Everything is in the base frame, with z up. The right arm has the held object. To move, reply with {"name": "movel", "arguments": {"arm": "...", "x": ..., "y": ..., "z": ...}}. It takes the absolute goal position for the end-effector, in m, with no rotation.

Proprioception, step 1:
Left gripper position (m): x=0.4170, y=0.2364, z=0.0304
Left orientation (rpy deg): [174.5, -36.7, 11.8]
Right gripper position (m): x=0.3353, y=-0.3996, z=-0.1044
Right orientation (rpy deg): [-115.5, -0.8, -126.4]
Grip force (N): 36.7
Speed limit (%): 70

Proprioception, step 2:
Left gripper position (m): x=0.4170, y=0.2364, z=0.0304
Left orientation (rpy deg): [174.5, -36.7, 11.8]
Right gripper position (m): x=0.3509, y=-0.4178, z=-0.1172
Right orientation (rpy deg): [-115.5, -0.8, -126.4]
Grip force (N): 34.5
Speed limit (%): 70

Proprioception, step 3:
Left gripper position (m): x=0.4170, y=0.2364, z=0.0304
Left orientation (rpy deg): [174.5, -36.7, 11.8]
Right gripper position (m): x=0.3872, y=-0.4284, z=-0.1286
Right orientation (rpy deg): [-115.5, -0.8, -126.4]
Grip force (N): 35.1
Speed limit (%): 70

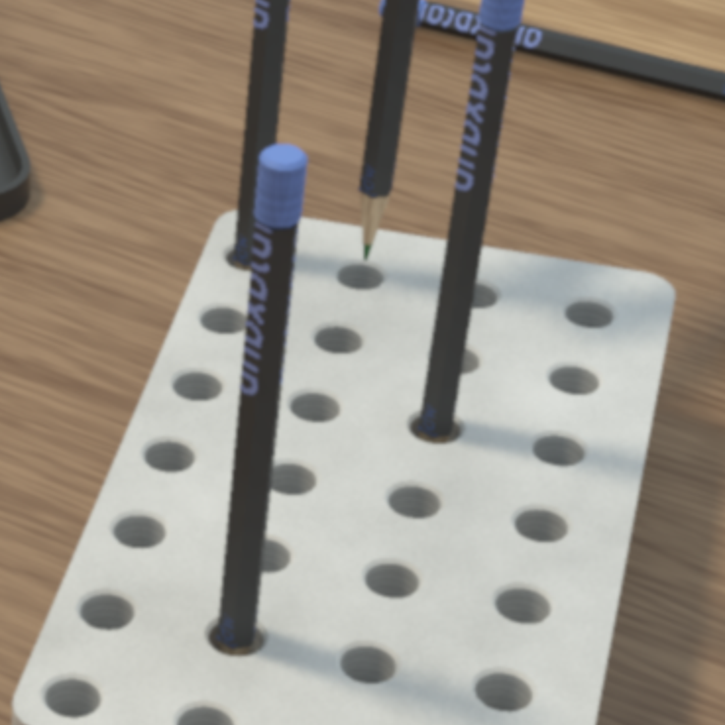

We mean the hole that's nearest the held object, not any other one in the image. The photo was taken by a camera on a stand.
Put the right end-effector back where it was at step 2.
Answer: {"name": "movel", "arguments": {"arm": "right", "x": 0.3509, "y": -0.4178, "z": -0.1172}}

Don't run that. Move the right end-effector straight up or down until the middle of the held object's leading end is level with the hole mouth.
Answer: {"name": "movel", "arguments": {"arm": "right", "x": 0.3872, "y": -0.4284, "z": -0.1328}}

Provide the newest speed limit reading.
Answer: 70%
